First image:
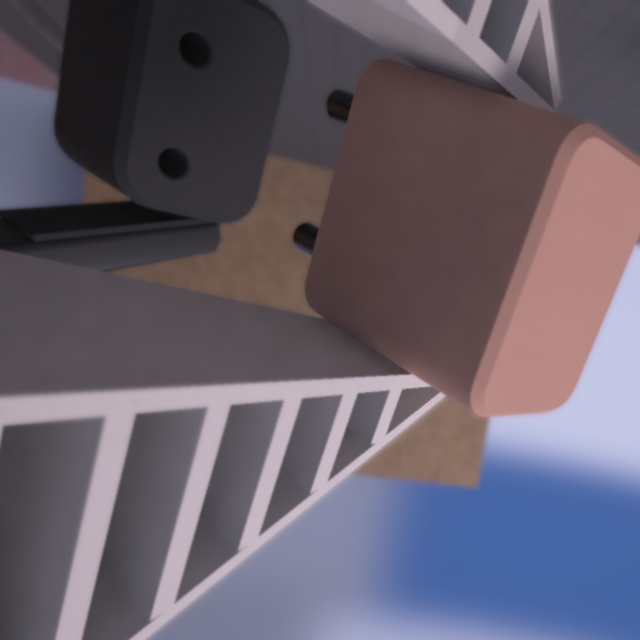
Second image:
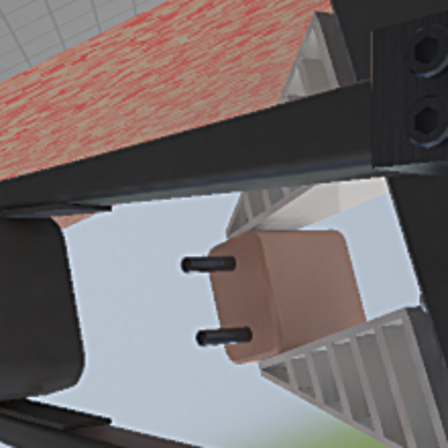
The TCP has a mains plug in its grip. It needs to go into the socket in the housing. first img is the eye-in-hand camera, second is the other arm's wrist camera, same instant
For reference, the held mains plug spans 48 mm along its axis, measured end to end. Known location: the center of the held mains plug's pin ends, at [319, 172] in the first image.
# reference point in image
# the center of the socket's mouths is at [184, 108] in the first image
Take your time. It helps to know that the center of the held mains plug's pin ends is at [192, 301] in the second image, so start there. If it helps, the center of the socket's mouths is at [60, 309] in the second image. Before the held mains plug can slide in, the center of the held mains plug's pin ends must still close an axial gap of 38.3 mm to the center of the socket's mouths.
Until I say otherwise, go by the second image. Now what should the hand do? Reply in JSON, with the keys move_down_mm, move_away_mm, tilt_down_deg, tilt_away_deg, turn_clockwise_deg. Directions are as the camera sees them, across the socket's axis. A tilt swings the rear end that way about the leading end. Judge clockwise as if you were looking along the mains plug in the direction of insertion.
{"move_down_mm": 0.1, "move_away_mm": -0.1, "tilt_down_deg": 0, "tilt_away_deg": 0, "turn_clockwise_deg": 0}

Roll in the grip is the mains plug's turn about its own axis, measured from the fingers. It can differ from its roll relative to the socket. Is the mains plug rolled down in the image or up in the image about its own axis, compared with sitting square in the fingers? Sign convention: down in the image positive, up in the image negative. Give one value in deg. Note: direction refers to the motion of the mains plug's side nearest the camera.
2

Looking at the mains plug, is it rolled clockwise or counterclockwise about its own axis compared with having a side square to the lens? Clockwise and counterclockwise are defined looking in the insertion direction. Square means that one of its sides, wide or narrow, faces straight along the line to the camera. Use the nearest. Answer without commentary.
clockwise

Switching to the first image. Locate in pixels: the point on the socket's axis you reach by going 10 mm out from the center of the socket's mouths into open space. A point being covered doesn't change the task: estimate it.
[215, 123]

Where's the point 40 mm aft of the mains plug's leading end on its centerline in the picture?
[523, 268]

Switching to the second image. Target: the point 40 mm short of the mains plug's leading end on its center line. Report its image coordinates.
[308, 294]

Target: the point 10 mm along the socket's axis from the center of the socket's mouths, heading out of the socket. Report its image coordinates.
[96, 307]

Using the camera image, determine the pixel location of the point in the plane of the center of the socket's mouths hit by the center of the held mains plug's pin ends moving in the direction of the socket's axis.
[60, 308]

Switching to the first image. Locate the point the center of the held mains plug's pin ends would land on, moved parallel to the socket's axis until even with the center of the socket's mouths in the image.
[185, 107]
